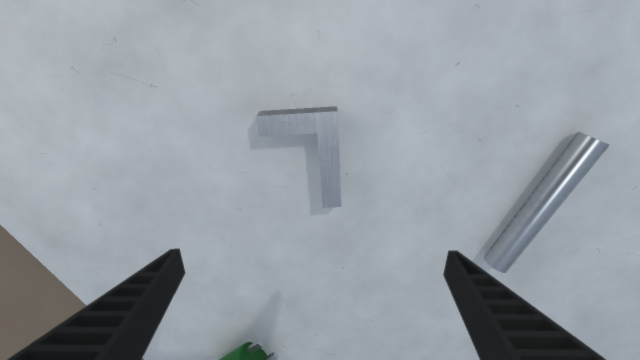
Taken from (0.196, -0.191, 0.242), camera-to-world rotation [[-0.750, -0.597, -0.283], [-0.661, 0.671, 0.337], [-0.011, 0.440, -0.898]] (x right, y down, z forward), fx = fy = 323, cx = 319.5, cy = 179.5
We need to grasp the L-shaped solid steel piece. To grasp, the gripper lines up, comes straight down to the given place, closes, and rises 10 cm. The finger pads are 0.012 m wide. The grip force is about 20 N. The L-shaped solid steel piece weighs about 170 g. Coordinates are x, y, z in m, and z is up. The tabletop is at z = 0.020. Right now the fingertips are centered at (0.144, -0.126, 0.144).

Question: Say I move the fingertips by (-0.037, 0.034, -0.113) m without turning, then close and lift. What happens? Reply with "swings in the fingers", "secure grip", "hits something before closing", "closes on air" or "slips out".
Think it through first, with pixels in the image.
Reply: Open fingertips: (258, 215) and (391, 215)
Their height above the table: 0.011 m
Way in: clear.
Between the pads: nothing. They close 0.003 m to the side of it.
Answer: closes on air

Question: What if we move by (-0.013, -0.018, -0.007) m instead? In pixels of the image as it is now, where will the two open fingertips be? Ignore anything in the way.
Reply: (241, 238) and (496, 240)

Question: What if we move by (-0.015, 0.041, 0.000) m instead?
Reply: (163, 332) and (393, 334)

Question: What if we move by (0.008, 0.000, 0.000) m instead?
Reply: (164, 249) and (432, 251)

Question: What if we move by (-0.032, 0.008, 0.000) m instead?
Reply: (239, 312) and (480, 314)
